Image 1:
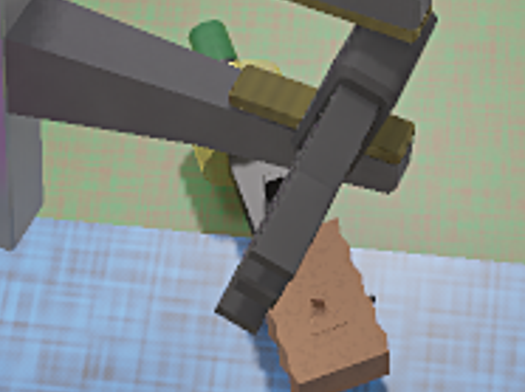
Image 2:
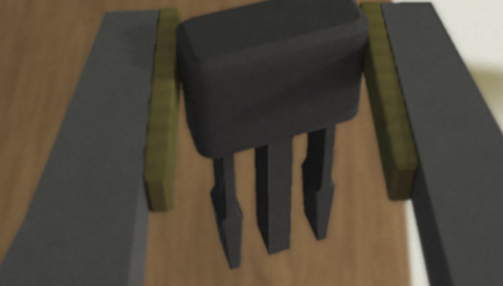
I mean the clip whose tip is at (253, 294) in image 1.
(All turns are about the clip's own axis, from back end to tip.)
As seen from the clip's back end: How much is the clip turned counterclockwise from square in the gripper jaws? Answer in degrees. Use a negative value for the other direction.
17

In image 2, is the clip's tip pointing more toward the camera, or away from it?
away

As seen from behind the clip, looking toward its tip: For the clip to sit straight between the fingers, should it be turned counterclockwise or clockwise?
clockwise

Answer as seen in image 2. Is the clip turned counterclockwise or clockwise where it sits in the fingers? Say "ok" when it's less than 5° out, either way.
counterclockwise

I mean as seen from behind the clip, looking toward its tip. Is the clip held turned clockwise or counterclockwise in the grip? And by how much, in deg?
counterclockwise, 17°
